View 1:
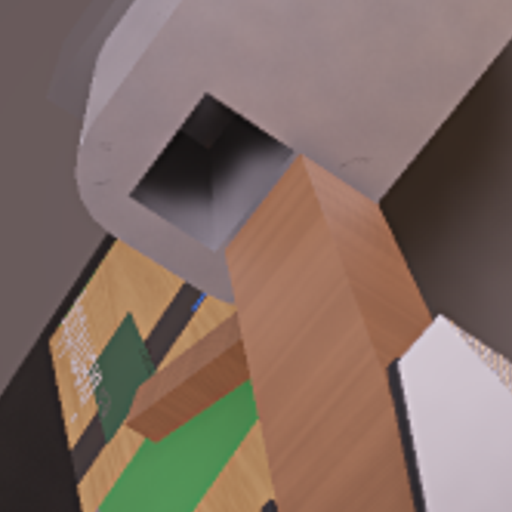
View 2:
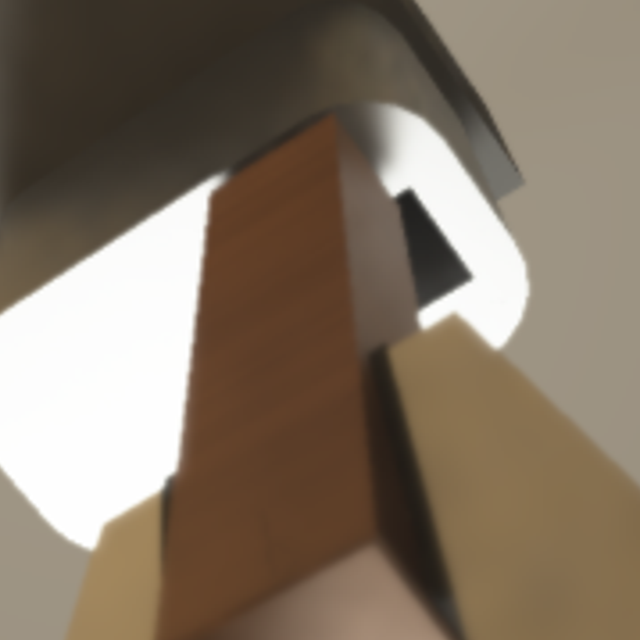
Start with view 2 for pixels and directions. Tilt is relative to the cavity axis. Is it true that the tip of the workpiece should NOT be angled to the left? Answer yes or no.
no
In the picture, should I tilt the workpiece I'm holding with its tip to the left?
Yes
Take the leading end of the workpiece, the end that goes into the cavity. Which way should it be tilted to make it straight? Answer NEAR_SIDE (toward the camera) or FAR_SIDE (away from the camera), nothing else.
NEAR_SIDE
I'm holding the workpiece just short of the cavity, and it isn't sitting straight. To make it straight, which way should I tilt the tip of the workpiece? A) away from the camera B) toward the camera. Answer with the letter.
B
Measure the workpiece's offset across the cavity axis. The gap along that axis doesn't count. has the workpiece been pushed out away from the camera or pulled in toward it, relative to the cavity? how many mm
pulled in toward the camera, 12.9 mm
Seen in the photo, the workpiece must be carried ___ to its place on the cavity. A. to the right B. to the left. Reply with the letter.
A
